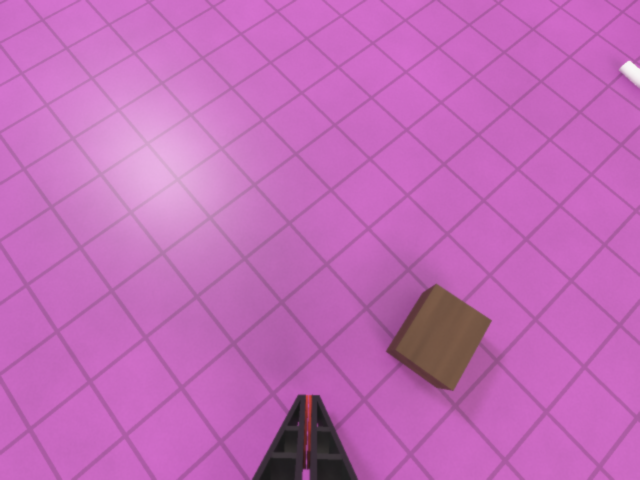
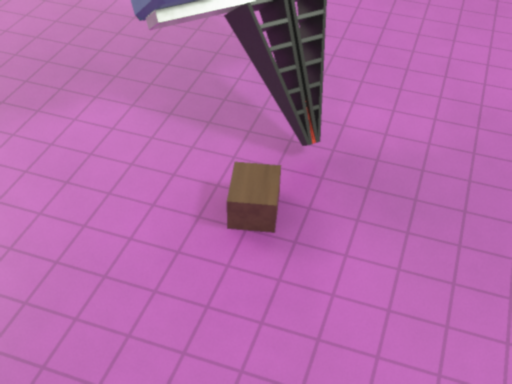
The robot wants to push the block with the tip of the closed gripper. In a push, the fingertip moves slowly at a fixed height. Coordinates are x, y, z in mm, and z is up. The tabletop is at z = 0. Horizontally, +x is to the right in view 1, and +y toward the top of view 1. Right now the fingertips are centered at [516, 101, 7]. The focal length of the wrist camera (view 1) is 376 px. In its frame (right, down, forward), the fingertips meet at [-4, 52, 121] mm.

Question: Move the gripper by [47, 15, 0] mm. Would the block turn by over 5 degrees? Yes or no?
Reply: Yes
